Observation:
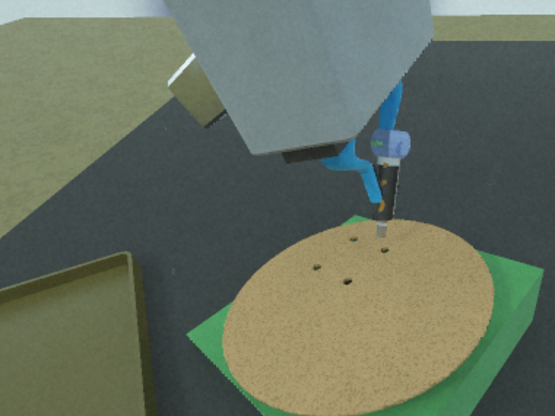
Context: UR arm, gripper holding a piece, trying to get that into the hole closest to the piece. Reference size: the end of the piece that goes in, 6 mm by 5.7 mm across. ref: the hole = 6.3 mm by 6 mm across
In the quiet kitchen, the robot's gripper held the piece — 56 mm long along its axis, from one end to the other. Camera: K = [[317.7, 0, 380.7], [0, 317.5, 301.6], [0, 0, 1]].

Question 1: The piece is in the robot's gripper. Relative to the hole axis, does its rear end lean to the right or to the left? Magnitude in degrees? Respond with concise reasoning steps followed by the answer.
Tip at (381, 236)
50 mm back along its center line: (390, 143)
If it were straight, that would be at (363, 149)
The difference has a component of 29.2 px to the right
At about 1.98 px/mm, that's 29.2 / 1.98 = 14.7 mm
Its rear end leans asin(14.7 / 50) = 17° that way, so its tip points to the left
Answer: Right, 17°

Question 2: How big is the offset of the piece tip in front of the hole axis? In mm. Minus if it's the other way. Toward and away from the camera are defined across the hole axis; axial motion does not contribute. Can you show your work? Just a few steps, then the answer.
Tip at (381, 236), hole at (384, 250)
Gap along the axis ≈ 8.6 mm
Pushed straight in, it lands at (383, 248)
Its miss has a component of 2.1 px away from the viewer
Scale that way ≈ 0.92 px/mm
Offset = 2.1 / 0.92 = 2.3 mm
Answer: -2.3

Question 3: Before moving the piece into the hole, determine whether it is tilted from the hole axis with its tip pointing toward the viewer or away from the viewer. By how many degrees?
Toward, 14°

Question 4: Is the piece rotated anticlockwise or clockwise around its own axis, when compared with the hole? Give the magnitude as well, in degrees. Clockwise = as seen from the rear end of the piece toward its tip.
Hard to tell from this view: probably between 39° clockwise and 22° anticlockwise. I'd look again from closer, or from another side.

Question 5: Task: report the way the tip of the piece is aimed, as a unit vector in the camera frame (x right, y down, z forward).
[-0.10, 0.87, 0.48]

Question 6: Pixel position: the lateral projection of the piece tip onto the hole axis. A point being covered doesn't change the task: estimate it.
(382, 238)
